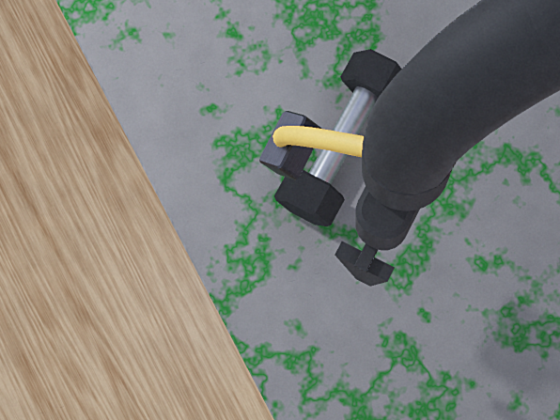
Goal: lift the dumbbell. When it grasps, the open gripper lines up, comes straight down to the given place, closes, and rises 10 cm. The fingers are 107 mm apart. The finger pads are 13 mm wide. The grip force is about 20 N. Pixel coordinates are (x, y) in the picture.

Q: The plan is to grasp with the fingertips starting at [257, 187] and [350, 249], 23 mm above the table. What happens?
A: It slips out as the fingers close.
